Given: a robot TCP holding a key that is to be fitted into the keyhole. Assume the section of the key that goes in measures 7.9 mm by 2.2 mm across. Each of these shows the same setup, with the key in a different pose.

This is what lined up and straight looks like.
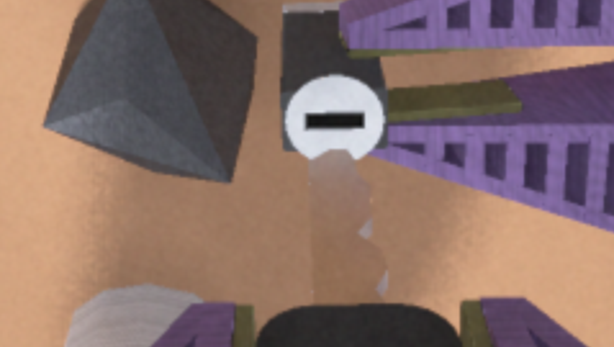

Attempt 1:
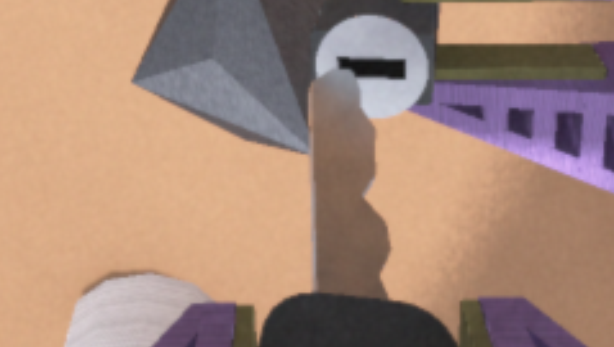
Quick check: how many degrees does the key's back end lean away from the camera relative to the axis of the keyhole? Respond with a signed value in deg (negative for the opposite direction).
+17.0

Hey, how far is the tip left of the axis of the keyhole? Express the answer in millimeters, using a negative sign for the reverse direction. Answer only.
+3.4

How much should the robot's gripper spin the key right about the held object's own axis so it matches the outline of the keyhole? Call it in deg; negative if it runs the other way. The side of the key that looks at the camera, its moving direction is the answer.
-13.3

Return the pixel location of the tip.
[340, 75]

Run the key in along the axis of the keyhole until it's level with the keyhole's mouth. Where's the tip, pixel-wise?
[341, 73]

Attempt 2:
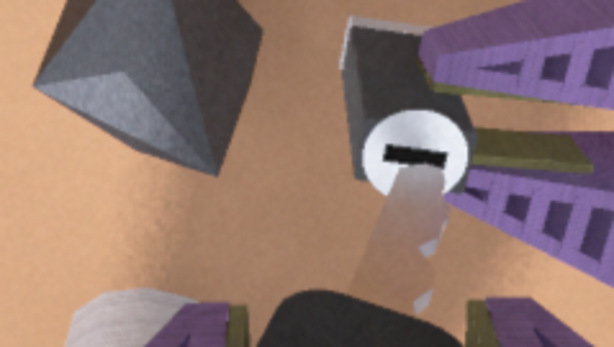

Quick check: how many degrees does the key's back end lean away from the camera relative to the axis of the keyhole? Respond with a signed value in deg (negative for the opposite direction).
-7.9

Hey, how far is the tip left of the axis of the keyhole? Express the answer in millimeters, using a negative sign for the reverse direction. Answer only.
-1.5

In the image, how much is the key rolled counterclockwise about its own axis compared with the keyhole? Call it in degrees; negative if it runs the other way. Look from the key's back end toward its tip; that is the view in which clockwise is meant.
-0.7

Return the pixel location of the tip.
[431, 173]

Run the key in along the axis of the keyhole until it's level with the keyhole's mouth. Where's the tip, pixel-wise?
[427, 159]
